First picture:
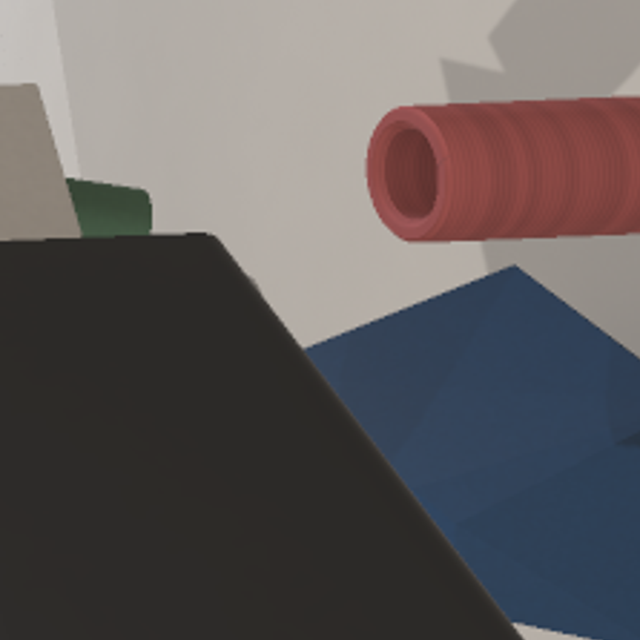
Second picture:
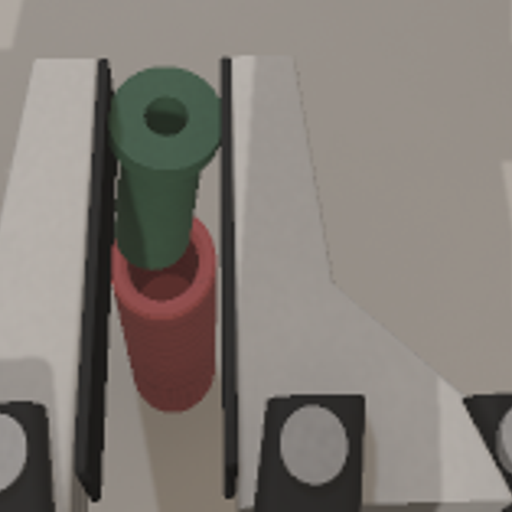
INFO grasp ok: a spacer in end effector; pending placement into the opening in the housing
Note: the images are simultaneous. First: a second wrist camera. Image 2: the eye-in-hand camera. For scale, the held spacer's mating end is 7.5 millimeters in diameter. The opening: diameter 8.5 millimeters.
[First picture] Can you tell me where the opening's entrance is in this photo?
(403, 174)
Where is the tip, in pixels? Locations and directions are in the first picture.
(137, 230)
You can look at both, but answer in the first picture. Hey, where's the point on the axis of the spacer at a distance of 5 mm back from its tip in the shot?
(81, 221)
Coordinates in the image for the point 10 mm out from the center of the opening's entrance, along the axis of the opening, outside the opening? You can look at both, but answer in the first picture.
(293, 179)
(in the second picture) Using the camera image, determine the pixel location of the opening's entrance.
(162, 260)
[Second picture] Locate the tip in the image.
(152, 231)
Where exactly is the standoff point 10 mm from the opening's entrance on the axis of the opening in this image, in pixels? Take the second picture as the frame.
(159, 232)
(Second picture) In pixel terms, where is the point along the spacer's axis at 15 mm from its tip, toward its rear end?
(162, 148)
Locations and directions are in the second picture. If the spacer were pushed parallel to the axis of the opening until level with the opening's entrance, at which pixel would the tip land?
(161, 304)
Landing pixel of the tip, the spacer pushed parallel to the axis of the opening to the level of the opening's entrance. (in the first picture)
(424, 218)
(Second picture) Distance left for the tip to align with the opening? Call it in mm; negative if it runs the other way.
-1
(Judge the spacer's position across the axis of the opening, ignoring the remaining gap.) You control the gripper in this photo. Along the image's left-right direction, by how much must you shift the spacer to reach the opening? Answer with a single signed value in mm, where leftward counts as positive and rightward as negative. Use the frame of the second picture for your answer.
-1 mm
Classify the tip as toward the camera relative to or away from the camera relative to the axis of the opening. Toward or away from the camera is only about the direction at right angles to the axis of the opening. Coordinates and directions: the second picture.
toward
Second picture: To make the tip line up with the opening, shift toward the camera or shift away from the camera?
away
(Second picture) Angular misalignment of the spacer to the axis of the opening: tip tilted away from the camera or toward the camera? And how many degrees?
9 degrees toward
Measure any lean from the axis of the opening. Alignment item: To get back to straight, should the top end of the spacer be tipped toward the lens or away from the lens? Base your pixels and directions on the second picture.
The top end should be tipped 9° toward the lens.
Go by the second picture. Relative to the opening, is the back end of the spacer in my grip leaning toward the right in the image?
Yes
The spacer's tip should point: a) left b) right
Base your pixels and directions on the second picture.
b
